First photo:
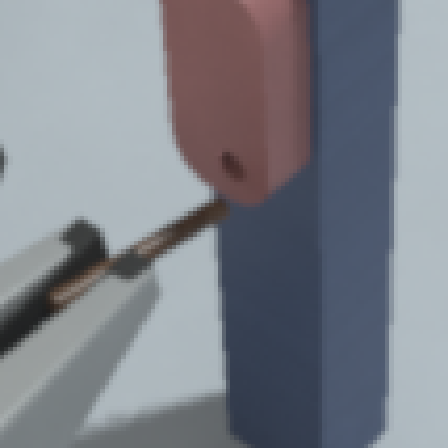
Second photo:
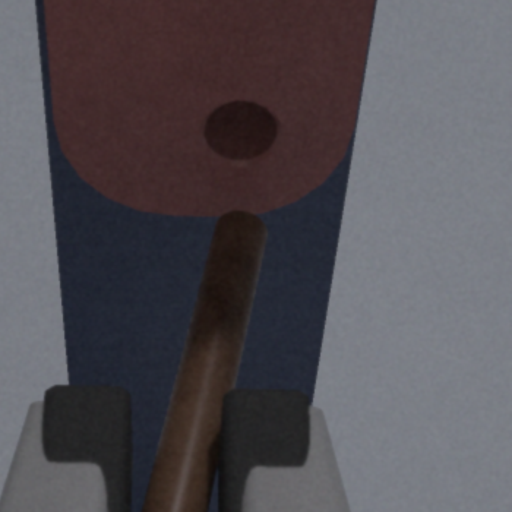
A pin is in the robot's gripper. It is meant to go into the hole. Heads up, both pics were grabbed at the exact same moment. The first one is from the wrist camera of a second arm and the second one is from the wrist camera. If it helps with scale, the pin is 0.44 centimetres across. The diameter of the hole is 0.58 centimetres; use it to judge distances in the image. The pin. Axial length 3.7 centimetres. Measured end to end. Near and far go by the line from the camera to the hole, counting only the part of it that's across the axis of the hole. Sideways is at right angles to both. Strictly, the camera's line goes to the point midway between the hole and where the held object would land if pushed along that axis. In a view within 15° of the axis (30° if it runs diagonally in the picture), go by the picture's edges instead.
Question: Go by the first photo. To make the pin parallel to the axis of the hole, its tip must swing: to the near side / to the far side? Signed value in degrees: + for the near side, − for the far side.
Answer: -5

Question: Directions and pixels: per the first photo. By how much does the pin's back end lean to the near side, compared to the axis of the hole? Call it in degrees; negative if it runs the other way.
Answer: -5

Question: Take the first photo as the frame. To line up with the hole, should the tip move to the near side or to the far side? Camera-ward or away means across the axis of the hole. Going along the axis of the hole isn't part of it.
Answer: Near side

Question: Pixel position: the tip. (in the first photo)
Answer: [222, 206]

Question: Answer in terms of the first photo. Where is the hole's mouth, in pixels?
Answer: [231, 166]

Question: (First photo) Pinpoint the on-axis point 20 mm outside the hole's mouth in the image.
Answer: [156, 229]

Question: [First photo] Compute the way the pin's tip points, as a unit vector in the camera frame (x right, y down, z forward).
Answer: [0.73, -0.43, 0.53]

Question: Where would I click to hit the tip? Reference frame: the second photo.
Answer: [241, 231]

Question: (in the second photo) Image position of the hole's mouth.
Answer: [240, 134]

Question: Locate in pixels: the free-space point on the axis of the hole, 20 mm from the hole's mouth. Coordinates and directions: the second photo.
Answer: [245, 319]

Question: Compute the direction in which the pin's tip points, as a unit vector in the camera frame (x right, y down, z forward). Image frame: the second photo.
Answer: [0.19, -0.75, 0.63]

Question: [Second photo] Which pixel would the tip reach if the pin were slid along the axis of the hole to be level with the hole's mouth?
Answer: [240, 204]

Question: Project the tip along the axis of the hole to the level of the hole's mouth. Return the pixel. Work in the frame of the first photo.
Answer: [234, 196]

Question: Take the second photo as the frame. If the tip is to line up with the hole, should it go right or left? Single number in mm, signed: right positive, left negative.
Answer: 0

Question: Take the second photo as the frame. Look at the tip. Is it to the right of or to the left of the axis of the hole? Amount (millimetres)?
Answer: 0 mm
